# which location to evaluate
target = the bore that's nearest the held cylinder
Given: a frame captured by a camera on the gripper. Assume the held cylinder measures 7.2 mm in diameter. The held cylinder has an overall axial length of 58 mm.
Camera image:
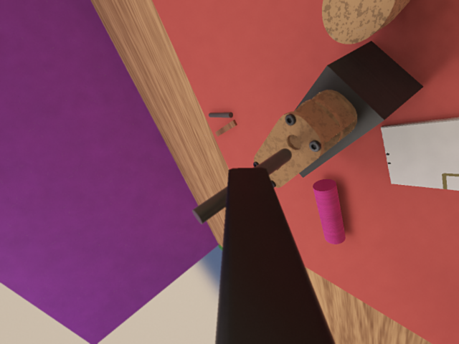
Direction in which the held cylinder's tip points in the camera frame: [0.77, -0.51, 0.38]
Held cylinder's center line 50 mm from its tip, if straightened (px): (212, 207)
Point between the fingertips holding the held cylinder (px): (245, 178)
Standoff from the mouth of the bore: 7 mm

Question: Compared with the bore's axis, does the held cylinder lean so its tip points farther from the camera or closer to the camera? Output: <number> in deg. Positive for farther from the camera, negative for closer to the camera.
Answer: 1

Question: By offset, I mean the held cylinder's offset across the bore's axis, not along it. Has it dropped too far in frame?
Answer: Yes
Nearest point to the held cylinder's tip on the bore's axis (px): (285, 148)

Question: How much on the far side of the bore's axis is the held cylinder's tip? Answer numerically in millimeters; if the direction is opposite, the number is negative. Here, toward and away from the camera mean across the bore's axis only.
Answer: -1
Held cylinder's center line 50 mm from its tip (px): (212, 206)
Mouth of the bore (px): (293, 142)
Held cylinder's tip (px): (289, 152)
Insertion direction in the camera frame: [0.77, -0.53, 0.36]
